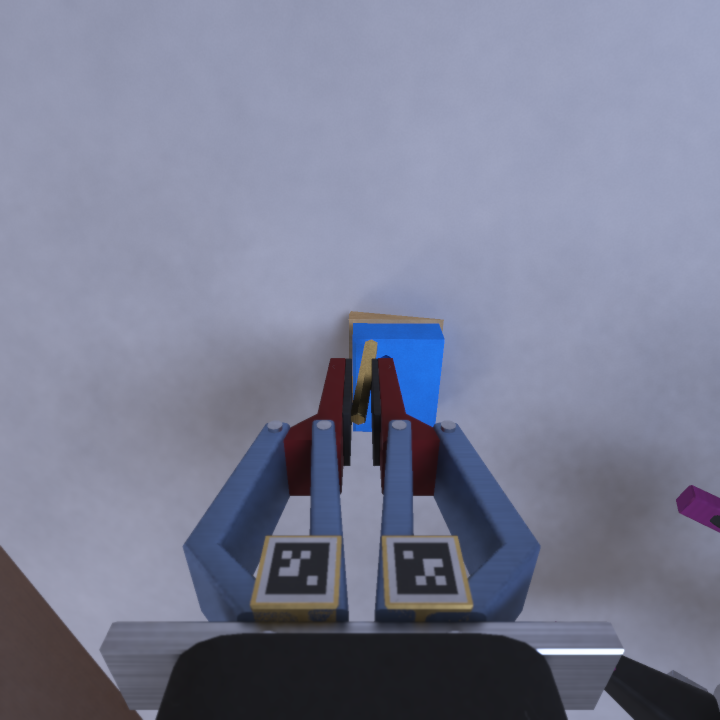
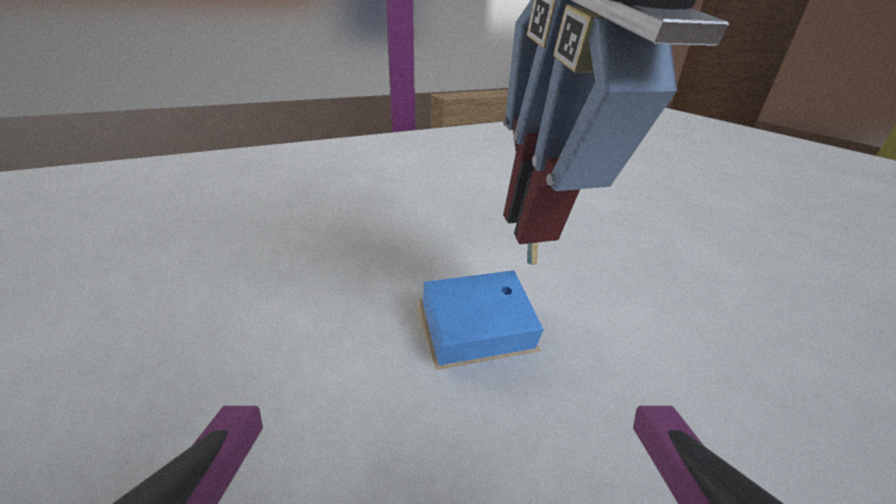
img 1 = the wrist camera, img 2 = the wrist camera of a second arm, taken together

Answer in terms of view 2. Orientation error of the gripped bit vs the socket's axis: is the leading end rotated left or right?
Right
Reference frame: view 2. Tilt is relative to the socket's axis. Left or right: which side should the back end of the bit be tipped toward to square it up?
Right
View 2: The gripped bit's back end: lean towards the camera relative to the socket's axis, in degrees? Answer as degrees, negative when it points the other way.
-1
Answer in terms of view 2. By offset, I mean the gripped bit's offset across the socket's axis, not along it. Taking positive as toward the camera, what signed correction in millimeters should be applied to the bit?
+15.3 mm
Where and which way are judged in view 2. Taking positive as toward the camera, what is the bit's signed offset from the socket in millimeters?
-15.3 mm
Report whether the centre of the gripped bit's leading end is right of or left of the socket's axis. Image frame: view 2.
Right
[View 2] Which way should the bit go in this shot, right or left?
It should go left.
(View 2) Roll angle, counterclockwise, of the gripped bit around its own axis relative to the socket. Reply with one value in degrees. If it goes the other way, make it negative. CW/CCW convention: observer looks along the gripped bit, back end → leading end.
0
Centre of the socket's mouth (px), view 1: [385, 361]
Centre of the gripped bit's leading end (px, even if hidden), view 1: [371, 344]
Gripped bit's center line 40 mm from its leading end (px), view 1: [360, 405]
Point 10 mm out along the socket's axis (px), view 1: [386, 371]
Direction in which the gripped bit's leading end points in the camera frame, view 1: [0.13, -0.62, 0.77]
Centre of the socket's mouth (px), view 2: [506, 290]
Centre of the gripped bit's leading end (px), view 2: [532, 262]
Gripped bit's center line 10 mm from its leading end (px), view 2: [532, 248]
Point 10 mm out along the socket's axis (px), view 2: [510, 279]
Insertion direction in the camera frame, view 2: [-0.08, 0.72, 0.69]
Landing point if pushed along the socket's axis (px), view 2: [527, 277]
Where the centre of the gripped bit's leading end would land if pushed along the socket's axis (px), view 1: [370, 331]
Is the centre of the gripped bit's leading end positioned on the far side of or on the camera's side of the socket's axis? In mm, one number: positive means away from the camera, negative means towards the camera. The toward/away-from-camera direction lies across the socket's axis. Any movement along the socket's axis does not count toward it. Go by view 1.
-16.8
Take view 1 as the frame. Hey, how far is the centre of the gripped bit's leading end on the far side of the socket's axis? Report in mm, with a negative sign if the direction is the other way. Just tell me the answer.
-16.8
